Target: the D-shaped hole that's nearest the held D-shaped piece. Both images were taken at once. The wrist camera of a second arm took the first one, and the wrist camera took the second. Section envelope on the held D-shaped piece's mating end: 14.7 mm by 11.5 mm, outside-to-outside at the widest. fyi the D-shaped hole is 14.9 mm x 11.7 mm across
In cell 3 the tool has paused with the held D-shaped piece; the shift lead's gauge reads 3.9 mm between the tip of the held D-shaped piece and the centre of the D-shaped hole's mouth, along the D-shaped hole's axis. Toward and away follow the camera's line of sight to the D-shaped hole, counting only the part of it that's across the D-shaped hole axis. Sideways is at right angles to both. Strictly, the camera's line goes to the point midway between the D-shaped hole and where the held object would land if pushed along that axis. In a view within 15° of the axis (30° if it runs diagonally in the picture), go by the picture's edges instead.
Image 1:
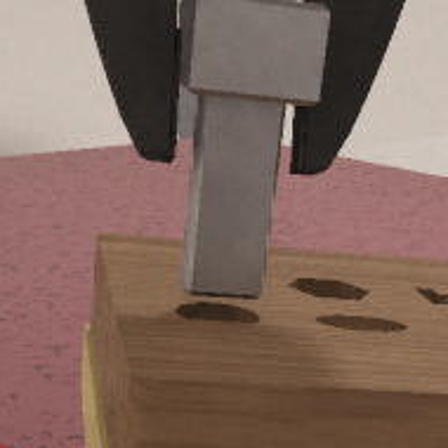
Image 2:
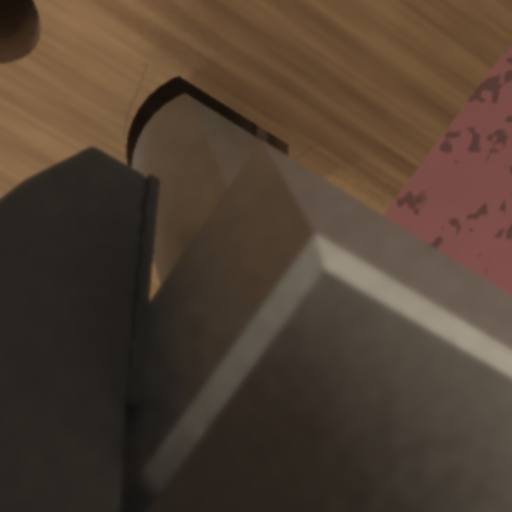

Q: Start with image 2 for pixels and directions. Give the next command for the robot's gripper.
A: It's lined up and straight, so push it straight in.
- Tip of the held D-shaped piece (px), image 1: [221, 292]
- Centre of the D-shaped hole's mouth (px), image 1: [218, 314]
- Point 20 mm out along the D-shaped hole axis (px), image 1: [231, 200]
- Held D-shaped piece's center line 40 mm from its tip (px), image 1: [246, 53]
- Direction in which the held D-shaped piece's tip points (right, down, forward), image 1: [-0.12, 0.94, 0.32]
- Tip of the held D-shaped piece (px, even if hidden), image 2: [214, 164]
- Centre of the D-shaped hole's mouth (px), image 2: [208, 150]
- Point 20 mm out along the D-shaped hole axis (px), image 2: [247, 238]
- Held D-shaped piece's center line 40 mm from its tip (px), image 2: [321, 401]
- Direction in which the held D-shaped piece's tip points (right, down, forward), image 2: [-0.21, -0.47, 0.86]
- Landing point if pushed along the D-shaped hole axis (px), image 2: [207, 150]
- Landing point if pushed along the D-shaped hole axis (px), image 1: [218, 314]

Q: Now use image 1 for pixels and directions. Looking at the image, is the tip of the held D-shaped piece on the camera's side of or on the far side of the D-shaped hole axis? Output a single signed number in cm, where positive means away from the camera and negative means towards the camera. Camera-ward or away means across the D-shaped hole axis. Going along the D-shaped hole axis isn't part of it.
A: 0.00
